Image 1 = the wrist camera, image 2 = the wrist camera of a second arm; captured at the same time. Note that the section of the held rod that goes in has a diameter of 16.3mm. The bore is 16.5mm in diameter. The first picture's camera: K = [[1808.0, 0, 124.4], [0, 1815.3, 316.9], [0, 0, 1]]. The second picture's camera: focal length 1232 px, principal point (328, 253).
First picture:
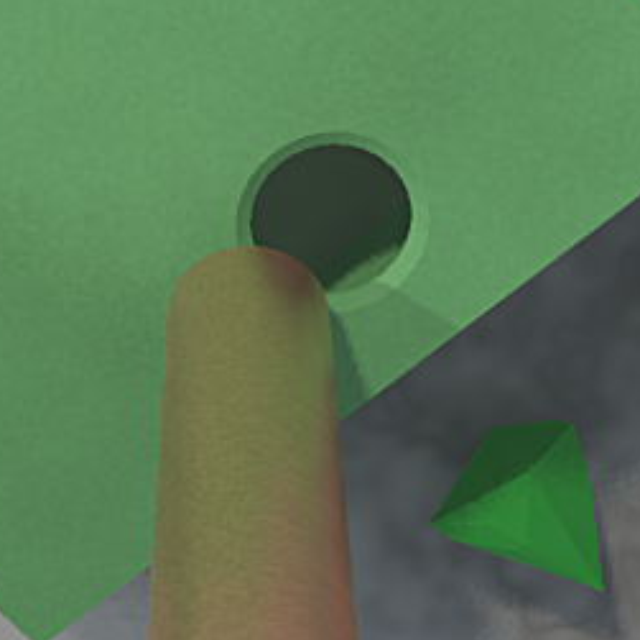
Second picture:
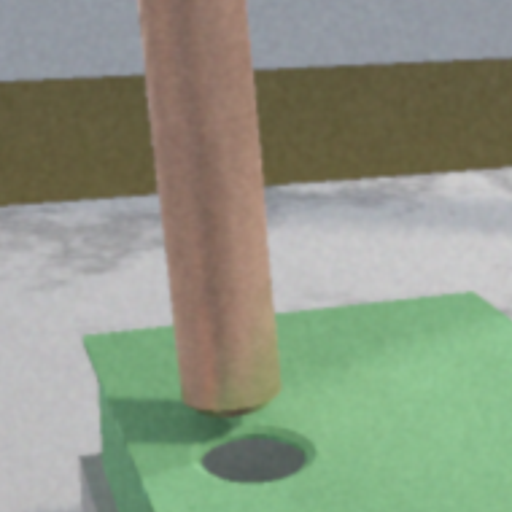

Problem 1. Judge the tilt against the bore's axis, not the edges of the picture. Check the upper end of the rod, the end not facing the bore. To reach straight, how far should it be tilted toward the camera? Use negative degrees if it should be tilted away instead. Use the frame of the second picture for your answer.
5°
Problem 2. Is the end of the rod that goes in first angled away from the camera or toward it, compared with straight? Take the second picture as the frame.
toward
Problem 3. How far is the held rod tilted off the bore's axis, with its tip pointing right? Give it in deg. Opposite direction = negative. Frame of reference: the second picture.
+5
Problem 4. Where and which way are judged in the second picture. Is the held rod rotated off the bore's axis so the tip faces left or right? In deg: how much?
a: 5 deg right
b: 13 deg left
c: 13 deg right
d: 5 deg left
a
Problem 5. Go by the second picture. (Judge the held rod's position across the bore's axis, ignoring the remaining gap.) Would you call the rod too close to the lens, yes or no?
No
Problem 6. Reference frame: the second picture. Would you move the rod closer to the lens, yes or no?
Yes
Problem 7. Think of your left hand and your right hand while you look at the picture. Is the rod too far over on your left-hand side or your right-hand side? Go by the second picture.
It's too far over on the left-hand side.
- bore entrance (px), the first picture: (332, 224)
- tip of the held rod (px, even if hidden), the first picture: (247, 307)
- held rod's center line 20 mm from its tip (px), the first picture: (249, 417)
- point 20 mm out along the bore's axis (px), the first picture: (353, 304)
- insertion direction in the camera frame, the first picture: [0.01, -0.41, 0.91]
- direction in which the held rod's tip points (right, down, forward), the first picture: [0.05, -0.51, 0.86]
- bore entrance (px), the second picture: (253, 452)
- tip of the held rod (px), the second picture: (232, 403)
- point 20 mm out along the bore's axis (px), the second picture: (251, 332)
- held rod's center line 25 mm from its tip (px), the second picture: (217, 254)
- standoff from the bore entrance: 3.2 mm
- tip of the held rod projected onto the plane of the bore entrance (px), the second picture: (233, 421)
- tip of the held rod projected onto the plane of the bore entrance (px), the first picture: (245, 294)
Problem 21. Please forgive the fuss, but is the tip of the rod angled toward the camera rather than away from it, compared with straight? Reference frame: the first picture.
Yes
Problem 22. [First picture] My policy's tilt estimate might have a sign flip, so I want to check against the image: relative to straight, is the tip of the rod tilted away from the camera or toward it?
The tip is tilted toward the camera.
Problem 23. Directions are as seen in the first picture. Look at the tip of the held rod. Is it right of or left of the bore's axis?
left
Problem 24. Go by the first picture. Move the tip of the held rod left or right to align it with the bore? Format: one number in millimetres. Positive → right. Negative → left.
+10.0
